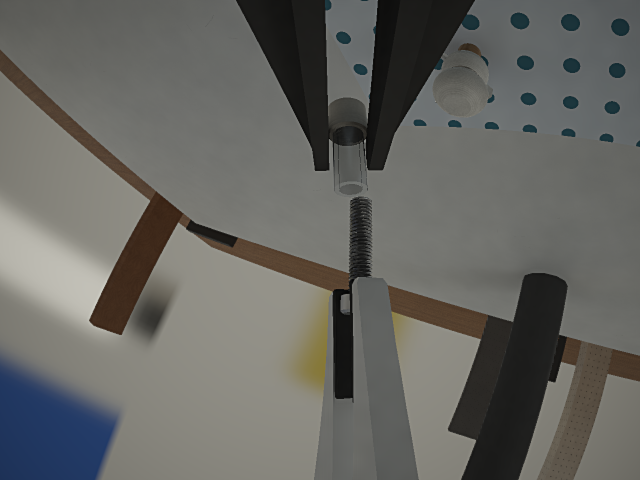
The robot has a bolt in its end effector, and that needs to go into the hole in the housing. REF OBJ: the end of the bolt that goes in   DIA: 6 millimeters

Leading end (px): (360, 201)
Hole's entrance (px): (350, 189)
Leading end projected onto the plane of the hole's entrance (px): (359, 184)

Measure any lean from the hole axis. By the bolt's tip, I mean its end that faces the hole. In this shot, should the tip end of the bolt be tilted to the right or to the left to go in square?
It should be tilted to the left.

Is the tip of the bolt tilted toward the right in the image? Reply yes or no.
yes

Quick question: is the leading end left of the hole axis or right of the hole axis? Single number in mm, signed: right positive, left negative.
2.5

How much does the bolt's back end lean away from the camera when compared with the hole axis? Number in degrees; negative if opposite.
0

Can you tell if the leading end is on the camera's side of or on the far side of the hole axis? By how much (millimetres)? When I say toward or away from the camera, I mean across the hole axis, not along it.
2.7 mm to the camera's side

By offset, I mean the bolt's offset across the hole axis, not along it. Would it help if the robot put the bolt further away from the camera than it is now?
Yes
